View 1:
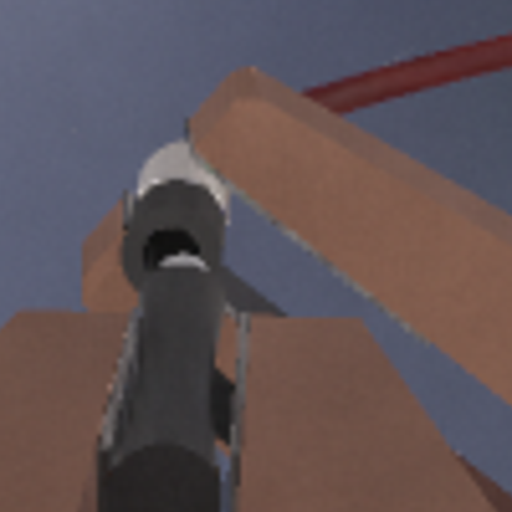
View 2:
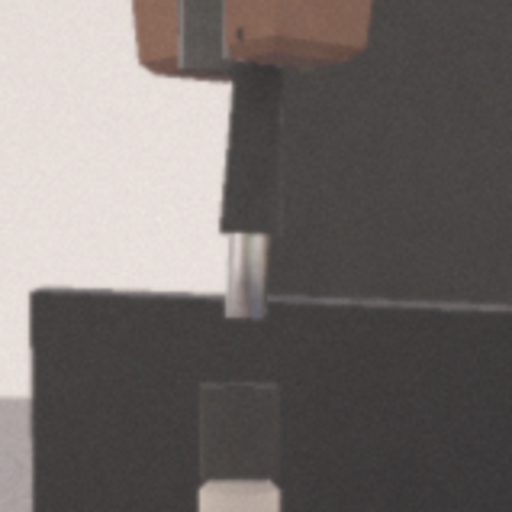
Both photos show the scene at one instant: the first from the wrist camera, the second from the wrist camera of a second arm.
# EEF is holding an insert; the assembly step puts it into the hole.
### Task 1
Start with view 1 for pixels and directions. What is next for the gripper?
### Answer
Tilt the insert's rear end 2.7° down in the image, pivoting on its leading end. Move the insert 1.2 mm left. Then guide it straight in.
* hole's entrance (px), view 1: [171, 255]
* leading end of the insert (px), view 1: [183, 280]
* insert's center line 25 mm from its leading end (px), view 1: [175, 370]
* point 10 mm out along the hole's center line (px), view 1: [164, 291]
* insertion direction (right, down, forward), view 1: [0.00, -0.22, 0.98]
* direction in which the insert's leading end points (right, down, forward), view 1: [-0.03, -0.17, 0.98]
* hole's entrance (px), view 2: [239, 385]
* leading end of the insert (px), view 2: [245, 317]
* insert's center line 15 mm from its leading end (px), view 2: [253, 156]
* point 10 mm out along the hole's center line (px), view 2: [238, 279]
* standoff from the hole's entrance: 6.4 mm
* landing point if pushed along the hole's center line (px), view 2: [245, 385]
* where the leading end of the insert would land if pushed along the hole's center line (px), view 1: [187, 257]
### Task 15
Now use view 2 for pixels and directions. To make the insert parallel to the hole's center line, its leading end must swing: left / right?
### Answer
right
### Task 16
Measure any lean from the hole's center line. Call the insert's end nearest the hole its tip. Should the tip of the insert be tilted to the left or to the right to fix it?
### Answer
The tip should be tilted to the right.
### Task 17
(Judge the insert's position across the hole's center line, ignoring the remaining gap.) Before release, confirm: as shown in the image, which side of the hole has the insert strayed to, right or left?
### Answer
Right
